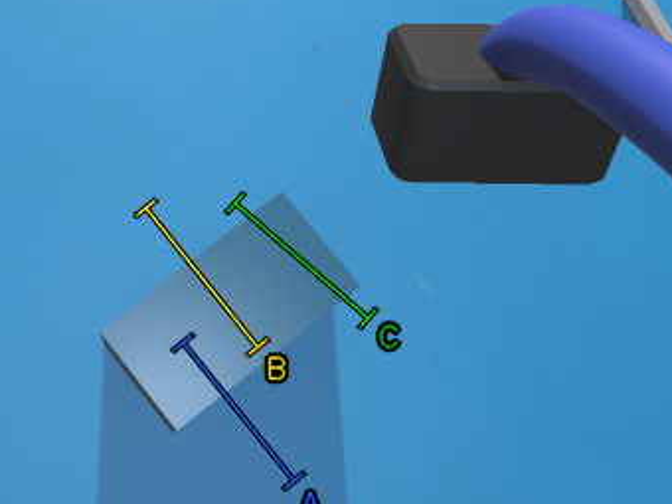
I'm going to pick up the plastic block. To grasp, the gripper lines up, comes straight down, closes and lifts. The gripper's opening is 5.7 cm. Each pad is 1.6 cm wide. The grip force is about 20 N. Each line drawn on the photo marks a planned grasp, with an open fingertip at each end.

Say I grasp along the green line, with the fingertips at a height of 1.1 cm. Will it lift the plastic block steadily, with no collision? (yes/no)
yes
